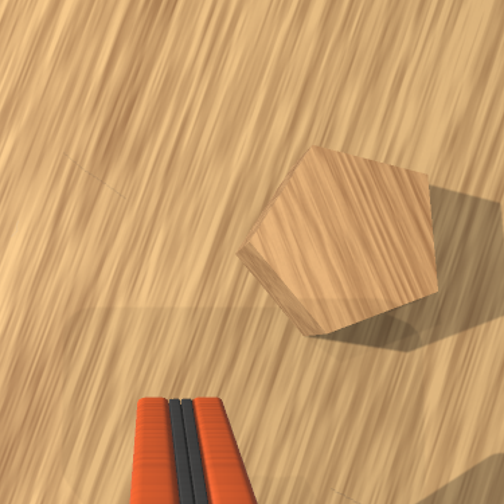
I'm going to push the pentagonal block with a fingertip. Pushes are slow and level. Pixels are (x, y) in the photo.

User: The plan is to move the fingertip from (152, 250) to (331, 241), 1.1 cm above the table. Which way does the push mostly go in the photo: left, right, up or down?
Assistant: right

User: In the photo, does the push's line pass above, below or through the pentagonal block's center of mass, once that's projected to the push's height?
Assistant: Through it

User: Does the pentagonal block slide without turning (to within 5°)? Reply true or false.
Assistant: true
